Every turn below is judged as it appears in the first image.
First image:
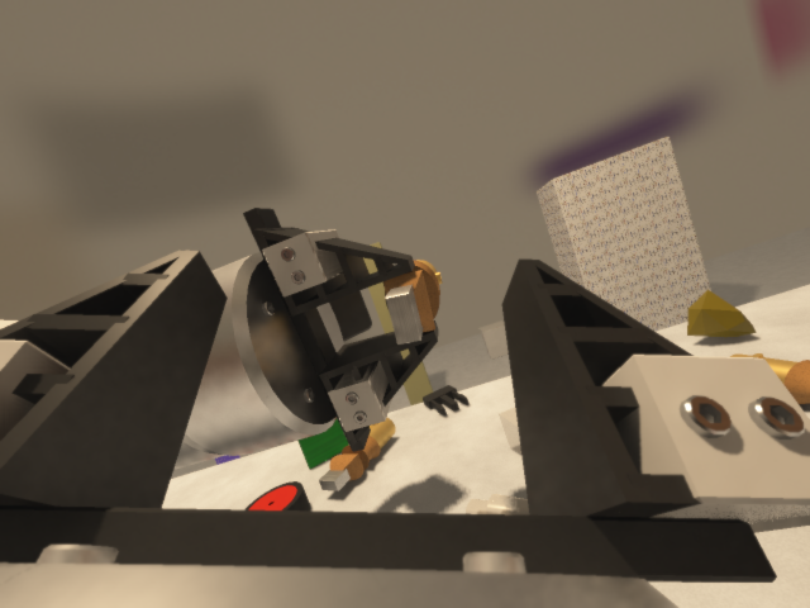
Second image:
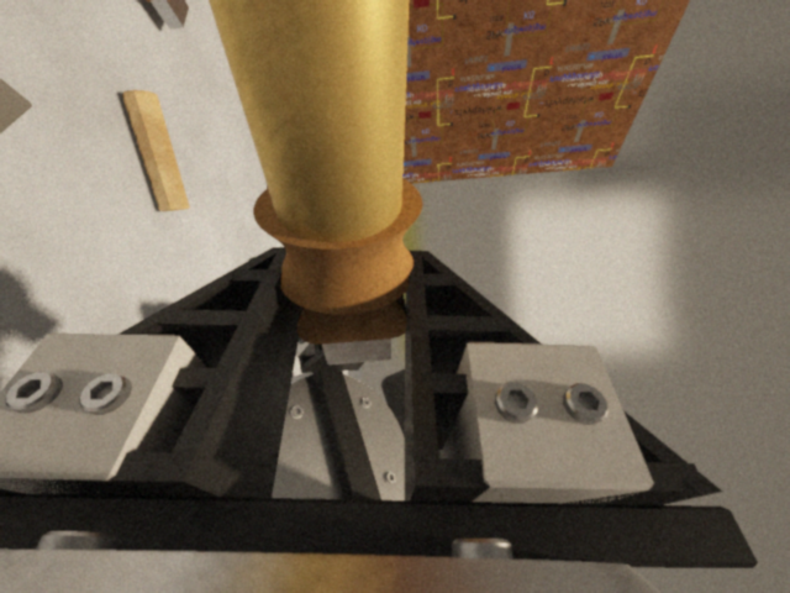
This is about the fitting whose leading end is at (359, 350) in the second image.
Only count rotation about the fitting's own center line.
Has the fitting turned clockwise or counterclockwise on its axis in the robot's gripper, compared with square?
clockwise
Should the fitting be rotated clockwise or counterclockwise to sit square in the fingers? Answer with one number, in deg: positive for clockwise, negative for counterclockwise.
-7
